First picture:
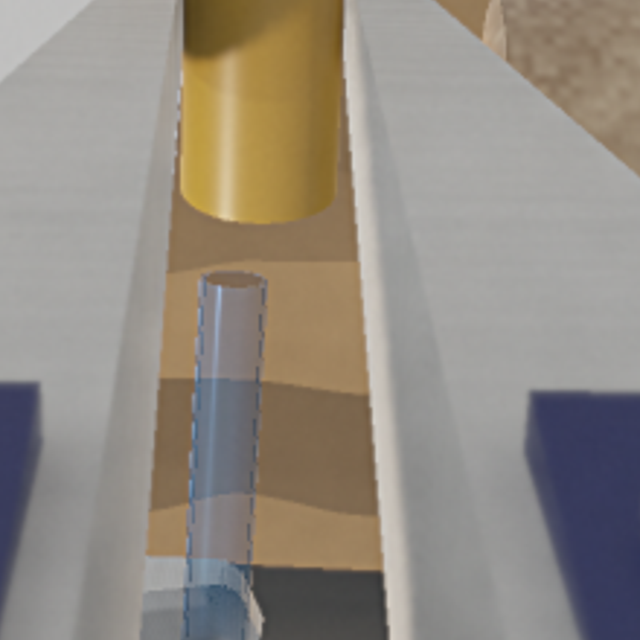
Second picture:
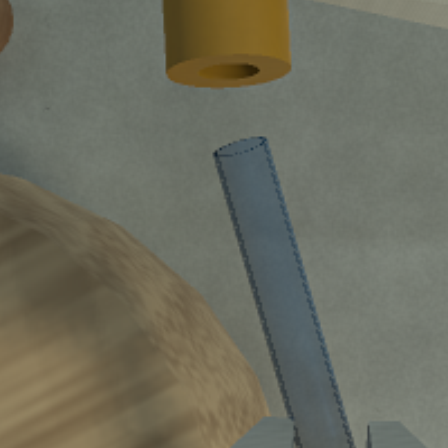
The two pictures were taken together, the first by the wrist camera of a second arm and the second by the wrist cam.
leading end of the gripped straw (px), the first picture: [234, 279]
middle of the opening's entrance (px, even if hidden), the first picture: [258, 188]
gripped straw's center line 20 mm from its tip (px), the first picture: [221, 507]
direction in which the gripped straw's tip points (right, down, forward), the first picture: [0.05, -0.99, -0.13]
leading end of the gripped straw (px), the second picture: [240, 147]
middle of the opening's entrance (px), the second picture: [228, 71]
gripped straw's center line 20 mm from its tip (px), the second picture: [294, 336]
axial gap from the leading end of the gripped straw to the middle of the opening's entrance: 8.1 mm
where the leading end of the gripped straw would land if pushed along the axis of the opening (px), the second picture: [235, 66]
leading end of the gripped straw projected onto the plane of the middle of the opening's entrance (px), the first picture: [236, 191]
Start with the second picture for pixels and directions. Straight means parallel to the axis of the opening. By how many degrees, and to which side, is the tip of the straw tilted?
12.8° to the left
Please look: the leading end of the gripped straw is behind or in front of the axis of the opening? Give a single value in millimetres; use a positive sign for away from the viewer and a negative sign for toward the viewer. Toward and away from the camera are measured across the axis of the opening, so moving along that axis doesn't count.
-1.8
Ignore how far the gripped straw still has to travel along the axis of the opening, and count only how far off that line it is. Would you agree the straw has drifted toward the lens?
Yes
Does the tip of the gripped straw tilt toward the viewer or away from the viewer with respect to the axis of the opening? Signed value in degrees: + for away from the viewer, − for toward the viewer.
1.0
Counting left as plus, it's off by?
-0.7 mm
